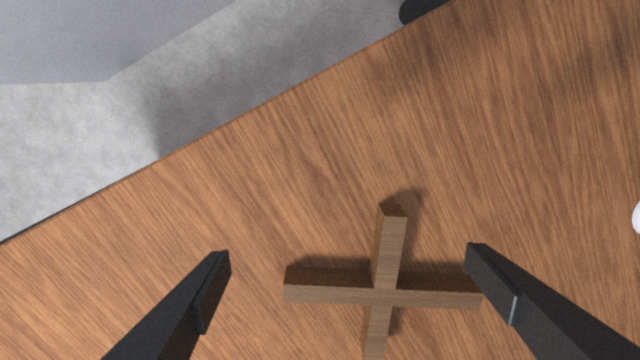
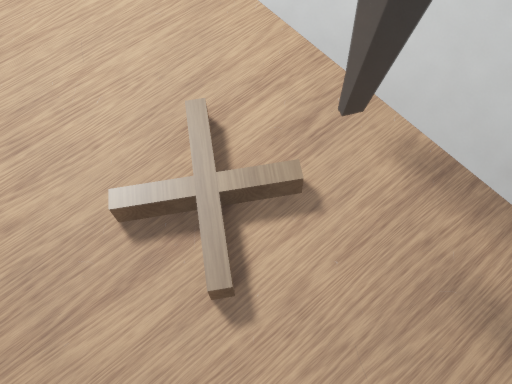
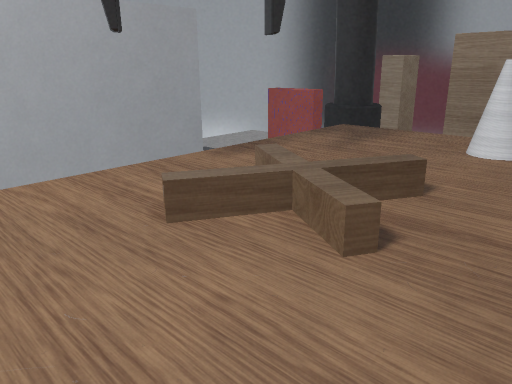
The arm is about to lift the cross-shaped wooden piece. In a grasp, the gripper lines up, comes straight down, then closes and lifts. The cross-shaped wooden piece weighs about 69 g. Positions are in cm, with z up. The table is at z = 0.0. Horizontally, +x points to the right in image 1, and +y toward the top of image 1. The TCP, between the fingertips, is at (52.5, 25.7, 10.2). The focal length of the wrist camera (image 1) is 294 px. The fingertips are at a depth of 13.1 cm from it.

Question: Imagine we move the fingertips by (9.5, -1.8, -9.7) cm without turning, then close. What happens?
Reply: A finger hits the cross-shaped wooden piece on the way in.

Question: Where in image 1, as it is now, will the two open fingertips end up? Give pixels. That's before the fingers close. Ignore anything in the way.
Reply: (389, 206) and (524, 202)

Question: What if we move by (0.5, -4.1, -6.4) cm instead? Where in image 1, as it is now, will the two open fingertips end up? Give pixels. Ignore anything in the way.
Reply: (269, 257) and (419, 252)

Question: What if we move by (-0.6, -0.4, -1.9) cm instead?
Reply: (231, 245) and (434, 238)

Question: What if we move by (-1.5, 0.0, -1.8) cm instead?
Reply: (210, 240) and (418, 234)

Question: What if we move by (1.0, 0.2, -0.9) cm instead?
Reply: (256, 246) and (477, 240)

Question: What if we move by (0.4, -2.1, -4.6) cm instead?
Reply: (261, 246) and (430, 241)

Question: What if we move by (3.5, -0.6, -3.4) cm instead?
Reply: (311, 234) and (497, 228)

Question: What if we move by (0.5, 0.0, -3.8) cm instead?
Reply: (258, 221) and (441, 215)

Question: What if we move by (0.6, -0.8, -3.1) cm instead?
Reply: (258, 240) and (446, 235)
